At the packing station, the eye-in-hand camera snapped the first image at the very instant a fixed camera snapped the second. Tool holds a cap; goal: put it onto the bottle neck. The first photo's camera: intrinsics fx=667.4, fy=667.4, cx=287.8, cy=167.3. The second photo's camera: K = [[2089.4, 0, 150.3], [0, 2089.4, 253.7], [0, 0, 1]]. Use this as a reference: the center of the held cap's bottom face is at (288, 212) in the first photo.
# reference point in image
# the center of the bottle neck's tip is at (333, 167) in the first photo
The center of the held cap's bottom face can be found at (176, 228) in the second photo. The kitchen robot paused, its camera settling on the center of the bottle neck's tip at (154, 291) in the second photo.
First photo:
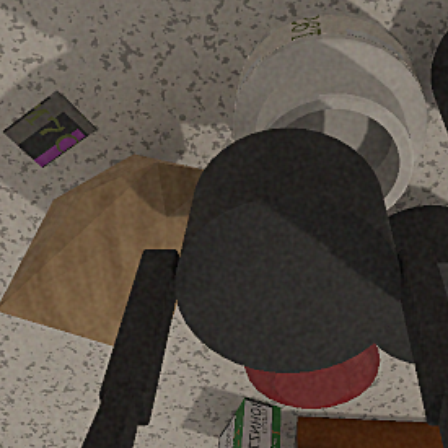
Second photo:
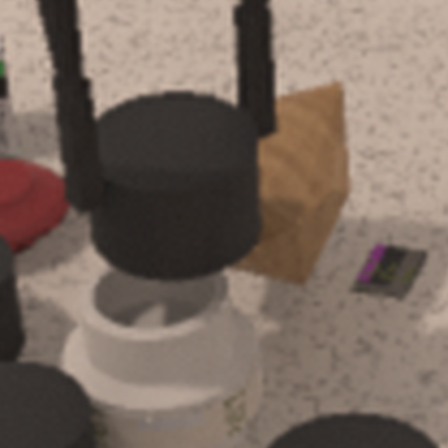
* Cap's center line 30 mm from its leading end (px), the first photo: (288, 292)
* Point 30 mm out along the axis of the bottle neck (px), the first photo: (339, 240)
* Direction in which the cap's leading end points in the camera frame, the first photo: [0.00, -0.50, 0.87]
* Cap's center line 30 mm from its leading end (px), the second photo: (169, 140)
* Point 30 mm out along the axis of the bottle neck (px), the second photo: (143, 201)
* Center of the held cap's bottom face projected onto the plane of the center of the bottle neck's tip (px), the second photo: (180, 268)
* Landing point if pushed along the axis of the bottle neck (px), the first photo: (288, 181)
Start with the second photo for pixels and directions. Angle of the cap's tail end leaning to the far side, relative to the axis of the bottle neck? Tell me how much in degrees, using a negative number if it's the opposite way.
-3
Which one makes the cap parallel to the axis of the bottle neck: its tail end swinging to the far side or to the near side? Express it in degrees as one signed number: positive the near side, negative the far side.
-3
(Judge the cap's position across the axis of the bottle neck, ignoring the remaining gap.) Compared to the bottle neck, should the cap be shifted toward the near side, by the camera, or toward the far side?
Toward the near side, 9.7 mm.
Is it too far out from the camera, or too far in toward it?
Too far out from the camera, 9.7 mm.
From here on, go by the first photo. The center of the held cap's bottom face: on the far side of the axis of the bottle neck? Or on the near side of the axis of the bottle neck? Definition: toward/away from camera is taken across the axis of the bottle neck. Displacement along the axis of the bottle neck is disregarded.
Far side
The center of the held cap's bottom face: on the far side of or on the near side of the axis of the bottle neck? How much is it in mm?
Far side, 4.2 mm
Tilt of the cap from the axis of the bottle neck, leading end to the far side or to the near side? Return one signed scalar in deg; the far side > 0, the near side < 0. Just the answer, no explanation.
4
